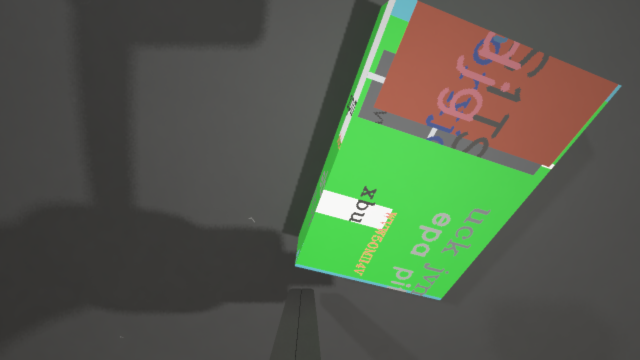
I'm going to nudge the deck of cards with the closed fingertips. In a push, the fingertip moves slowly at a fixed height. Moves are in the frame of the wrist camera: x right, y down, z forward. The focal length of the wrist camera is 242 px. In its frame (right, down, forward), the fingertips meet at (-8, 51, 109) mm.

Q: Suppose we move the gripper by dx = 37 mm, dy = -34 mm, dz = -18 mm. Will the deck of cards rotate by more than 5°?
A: Yes.

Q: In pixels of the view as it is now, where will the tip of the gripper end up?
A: (397, 226)

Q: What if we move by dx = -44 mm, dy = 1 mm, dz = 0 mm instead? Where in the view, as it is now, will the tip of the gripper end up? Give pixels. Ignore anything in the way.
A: (204, 296)
